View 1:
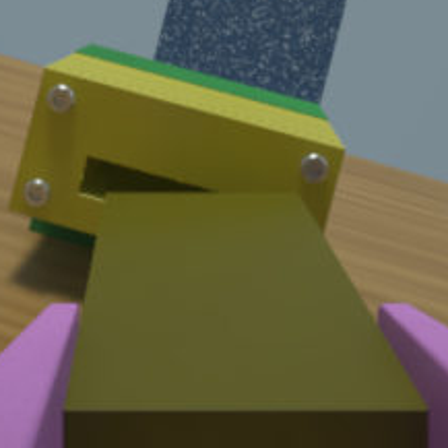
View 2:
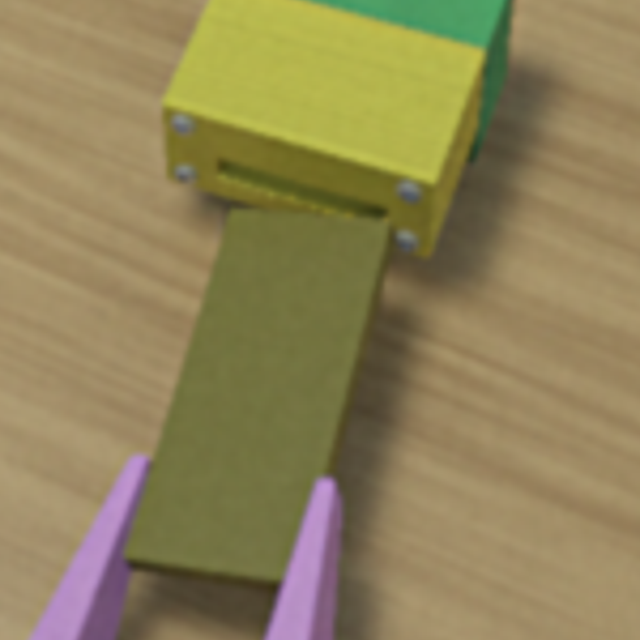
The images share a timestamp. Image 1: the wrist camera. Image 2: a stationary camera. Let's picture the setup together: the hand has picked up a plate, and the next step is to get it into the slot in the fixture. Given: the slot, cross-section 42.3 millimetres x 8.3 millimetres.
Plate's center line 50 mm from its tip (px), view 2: (261, 400)
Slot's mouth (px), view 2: (302, 193)
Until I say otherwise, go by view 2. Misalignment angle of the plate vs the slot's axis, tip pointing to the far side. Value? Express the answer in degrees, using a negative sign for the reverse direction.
1
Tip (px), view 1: (201, 207)
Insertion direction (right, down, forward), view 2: [0.41, -0.71, 0.57]
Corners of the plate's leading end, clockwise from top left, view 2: (231, 207), (391, 219), (397, 234), (237, 221)
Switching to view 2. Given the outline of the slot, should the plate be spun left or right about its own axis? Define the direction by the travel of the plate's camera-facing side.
Right
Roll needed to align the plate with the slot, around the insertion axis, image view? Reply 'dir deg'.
cw 14
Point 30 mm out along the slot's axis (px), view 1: (166, 238)
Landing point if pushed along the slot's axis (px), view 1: (203, 199)
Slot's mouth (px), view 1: (176, 201)
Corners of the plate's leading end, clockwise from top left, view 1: (105, 193), (298, 193), (298, 222), (105, 222)
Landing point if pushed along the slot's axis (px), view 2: (323, 194)
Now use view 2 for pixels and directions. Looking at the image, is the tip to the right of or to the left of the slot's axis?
Right
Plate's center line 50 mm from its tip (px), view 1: (218, 292)
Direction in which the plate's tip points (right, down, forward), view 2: [0.33, -0.73, 0.59]
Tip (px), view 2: (313, 220)
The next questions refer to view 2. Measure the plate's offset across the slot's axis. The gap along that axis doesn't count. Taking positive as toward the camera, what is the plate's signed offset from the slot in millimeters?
+3.0 mm
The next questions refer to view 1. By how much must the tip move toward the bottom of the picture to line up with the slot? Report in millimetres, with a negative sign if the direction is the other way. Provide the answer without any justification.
0.5
